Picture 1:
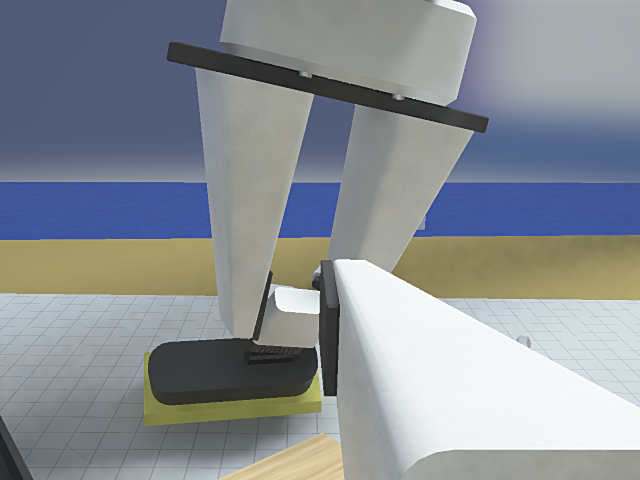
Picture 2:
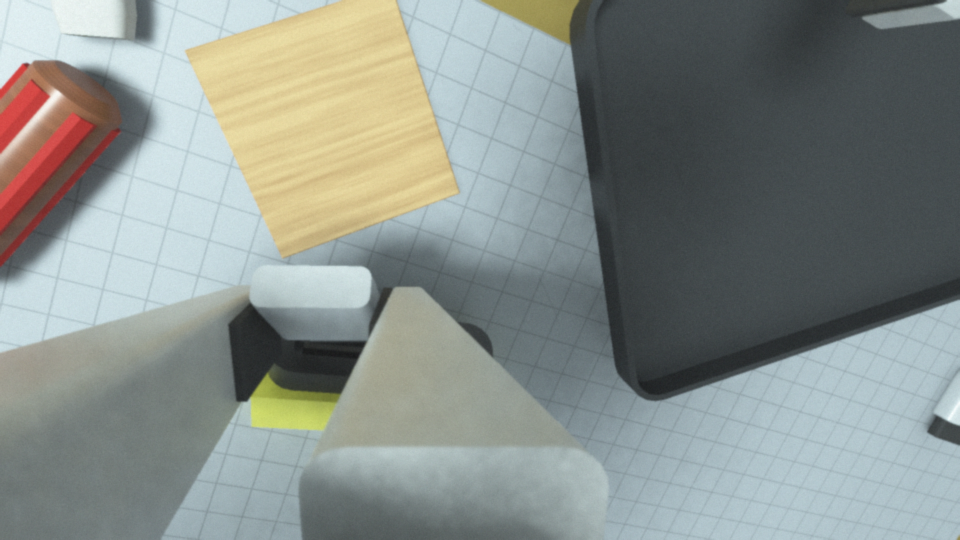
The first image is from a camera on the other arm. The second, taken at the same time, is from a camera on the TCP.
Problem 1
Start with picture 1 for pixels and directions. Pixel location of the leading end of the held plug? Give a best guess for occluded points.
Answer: (273, 347)
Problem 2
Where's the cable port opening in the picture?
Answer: (271, 356)
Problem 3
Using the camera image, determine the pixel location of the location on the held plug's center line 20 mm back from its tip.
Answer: (293, 321)
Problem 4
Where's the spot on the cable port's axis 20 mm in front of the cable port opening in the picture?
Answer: (276, 336)
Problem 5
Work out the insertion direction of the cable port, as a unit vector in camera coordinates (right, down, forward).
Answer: [-0.15, 0.50, 0.85]
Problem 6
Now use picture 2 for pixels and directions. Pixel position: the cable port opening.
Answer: (335, 346)
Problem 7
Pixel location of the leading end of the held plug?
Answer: (340, 333)
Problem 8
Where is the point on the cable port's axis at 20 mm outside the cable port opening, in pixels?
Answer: (344, 318)
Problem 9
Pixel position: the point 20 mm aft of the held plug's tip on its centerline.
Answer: (324, 308)
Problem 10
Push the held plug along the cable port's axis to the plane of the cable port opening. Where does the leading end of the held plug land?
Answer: (335, 346)
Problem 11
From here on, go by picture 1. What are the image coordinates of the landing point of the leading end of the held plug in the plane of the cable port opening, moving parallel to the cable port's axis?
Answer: (271, 356)
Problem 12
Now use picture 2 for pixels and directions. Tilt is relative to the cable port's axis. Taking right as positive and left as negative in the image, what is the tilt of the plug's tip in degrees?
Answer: 15°
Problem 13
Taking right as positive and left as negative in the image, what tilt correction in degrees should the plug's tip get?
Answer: -15°
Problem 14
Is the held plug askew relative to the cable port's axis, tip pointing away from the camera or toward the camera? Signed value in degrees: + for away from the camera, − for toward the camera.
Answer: 9
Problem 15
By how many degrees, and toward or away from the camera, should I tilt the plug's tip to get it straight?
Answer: 9 degrees, toward the camera.
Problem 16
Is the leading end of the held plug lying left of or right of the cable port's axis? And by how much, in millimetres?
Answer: 0.1 mm right
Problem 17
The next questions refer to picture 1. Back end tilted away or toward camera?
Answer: away
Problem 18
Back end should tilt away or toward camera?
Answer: toward
